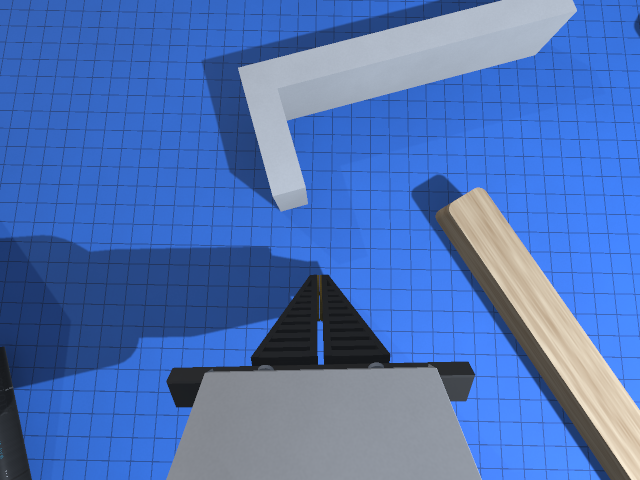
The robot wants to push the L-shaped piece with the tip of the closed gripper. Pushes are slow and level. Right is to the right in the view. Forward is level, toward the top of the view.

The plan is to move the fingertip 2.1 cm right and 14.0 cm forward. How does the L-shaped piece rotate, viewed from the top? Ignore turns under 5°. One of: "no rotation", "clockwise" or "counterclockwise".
clockwise

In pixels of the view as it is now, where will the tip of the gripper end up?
(357, 25)

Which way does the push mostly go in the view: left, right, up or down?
up
